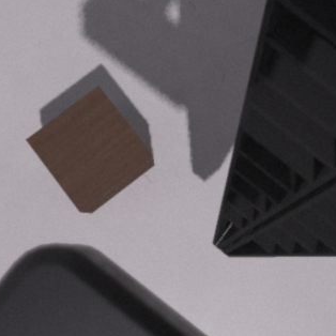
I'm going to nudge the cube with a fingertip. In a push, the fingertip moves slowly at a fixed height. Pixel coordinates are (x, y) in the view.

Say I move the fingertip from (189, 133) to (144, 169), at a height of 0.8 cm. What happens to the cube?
It slides, and turns clockwise by about 15° (seen from above).
